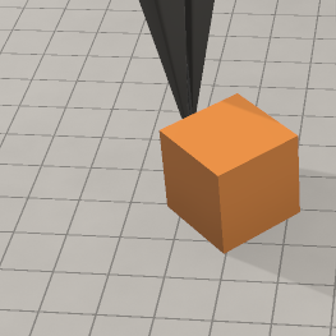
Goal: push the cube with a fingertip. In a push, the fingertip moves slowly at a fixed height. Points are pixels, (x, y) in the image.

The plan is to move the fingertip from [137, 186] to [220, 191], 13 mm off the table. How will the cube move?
It slides along with almost no turn.
